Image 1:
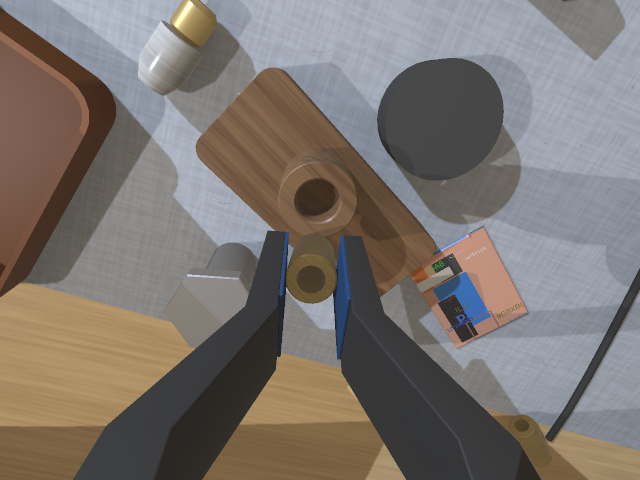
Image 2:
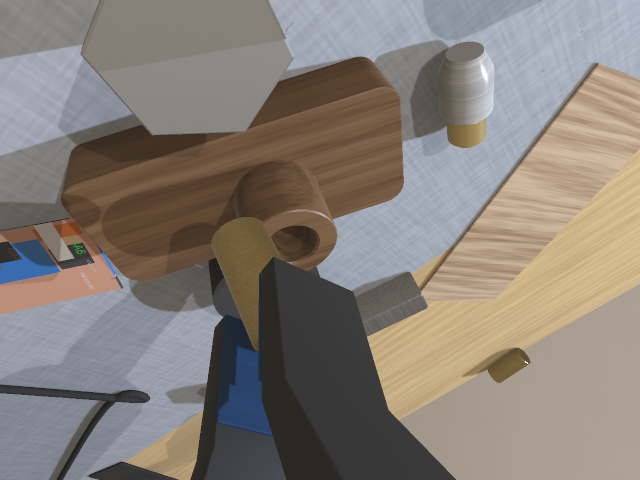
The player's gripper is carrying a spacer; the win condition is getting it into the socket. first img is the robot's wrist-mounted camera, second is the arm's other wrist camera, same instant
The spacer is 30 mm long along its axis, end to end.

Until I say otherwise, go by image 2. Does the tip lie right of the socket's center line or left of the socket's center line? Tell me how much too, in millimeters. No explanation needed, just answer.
13.4 mm left
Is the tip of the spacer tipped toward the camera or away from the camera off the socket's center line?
toward
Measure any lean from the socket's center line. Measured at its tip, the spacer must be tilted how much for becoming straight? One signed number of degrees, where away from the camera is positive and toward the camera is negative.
+5.4°
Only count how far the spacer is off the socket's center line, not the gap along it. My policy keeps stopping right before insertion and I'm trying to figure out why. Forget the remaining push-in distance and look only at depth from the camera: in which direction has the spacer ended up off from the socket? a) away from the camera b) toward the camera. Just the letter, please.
b
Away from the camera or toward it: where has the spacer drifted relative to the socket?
Toward it
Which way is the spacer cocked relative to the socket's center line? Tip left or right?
left
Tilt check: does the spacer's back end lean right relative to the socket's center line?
yes
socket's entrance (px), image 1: (318, 201)
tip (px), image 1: (313, 254)
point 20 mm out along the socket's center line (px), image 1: (319, 221)
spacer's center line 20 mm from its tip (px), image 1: (311, 269)
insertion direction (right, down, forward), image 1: [-0.02, -0.39, 0.92]
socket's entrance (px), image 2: (292, 246)
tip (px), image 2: (238, 237)
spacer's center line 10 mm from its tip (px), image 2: (252, 266)
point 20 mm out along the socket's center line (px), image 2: (309, 301)
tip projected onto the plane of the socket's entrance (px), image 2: (237, 228)
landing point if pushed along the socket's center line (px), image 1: (313, 250)
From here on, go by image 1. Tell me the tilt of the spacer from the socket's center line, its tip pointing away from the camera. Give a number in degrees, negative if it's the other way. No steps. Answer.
+11.5
